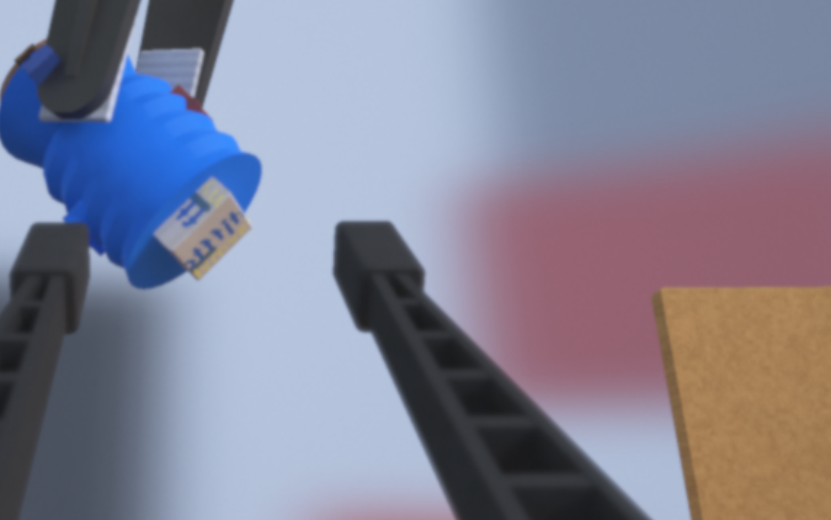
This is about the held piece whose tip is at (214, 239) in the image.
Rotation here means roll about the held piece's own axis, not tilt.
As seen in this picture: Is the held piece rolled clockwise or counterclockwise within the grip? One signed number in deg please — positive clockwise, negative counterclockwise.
8.3

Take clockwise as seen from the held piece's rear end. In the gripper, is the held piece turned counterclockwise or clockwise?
counterclockwise

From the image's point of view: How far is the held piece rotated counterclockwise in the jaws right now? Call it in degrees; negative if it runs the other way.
-8.3

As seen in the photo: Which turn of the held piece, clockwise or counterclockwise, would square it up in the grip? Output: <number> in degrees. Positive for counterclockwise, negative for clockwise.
8.3
